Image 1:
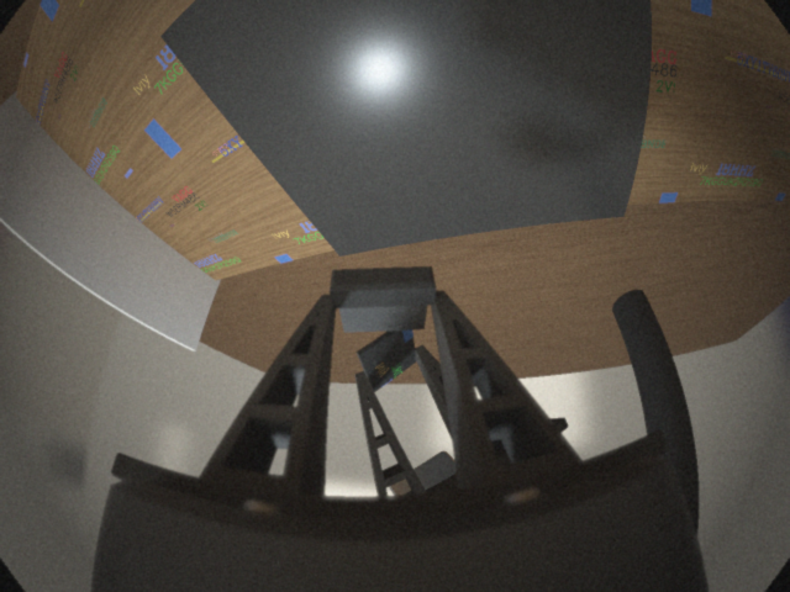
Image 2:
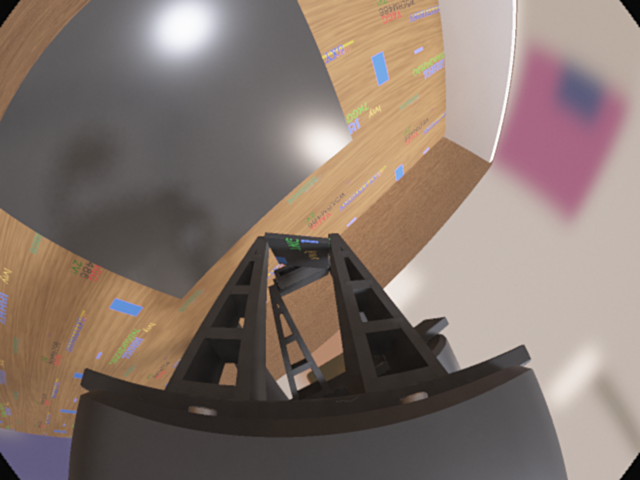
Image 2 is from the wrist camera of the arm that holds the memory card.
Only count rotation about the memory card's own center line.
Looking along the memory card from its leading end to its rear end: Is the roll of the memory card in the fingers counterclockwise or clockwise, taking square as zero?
counterclockwise

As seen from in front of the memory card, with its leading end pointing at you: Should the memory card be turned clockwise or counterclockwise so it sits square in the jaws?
clockwise

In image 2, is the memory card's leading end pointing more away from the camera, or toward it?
away

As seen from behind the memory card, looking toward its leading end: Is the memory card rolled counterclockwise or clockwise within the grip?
clockwise
